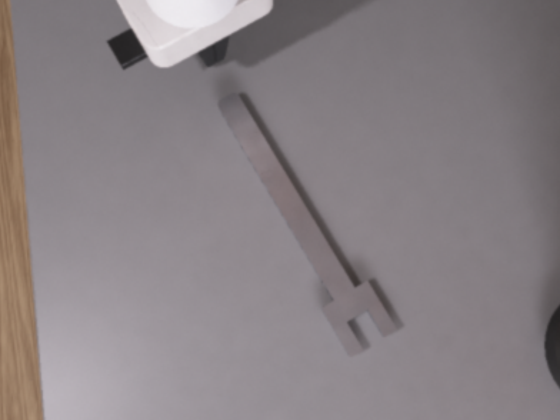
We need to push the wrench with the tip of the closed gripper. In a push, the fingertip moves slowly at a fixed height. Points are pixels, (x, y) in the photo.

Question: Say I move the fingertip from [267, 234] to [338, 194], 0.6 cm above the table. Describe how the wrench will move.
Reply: It slides, and turns clockwise by about 25° (seen from above).
